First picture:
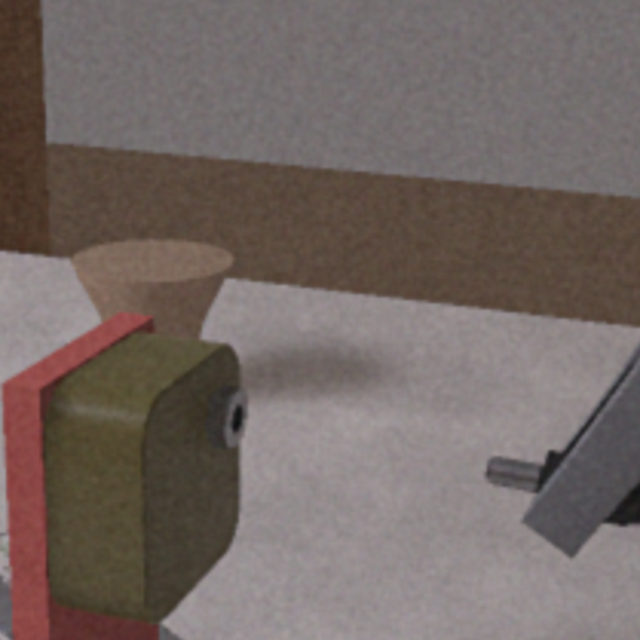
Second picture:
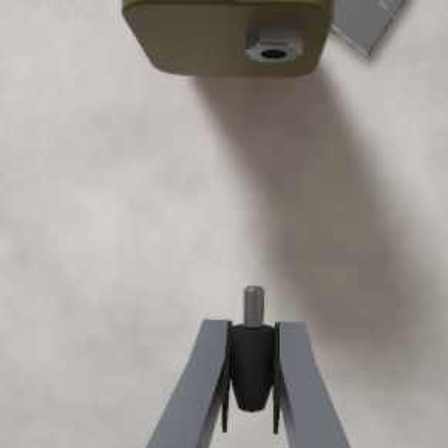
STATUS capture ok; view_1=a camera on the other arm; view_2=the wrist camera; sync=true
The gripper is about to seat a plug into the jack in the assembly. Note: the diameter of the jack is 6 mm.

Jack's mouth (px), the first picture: [237, 418]
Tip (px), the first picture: [488, 469]
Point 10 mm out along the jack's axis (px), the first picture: [283, 425]
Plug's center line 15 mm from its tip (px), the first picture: [565, 483]
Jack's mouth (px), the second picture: [273, 54]
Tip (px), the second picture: [254, 286]
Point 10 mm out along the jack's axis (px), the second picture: [271, 102]
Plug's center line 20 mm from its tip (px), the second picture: [252, 360]
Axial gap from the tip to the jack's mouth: 53.1 mm
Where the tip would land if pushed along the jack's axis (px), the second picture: [261, 56]
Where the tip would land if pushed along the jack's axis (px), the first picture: [231, 431]
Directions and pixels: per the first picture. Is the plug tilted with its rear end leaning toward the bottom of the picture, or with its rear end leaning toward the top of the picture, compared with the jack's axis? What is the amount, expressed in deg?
Down, 2 deg
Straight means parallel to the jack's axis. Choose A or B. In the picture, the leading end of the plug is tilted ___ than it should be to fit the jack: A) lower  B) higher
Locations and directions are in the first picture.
B
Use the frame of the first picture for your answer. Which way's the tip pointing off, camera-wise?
Toward the camera.
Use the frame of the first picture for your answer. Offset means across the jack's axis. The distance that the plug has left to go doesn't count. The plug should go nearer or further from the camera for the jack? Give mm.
Further, 1.8 mm.
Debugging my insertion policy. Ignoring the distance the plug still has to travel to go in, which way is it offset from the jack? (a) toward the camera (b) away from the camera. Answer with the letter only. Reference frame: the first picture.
a
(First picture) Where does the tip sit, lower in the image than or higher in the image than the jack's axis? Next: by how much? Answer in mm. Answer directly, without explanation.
Lower, 2.6 mm
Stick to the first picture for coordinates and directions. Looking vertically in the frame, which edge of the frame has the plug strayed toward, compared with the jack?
The bottom edge
